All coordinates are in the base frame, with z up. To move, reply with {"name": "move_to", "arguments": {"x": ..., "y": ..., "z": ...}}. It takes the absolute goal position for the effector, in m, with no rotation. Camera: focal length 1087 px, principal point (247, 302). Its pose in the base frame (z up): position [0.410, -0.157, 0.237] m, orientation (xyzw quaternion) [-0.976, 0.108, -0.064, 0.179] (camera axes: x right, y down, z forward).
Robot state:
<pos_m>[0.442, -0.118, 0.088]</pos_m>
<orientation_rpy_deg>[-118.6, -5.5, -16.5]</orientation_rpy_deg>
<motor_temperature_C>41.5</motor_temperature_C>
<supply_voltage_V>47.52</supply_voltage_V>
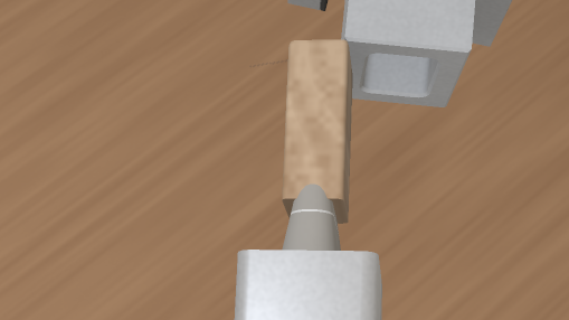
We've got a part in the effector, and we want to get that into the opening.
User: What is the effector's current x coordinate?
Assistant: 0.442
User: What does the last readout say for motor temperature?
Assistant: 41.5 C
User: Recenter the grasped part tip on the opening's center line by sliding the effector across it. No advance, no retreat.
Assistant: {"name": "move_to", "arguments": {"x": 0.454, "y": -0.121, "z": 0.083}}
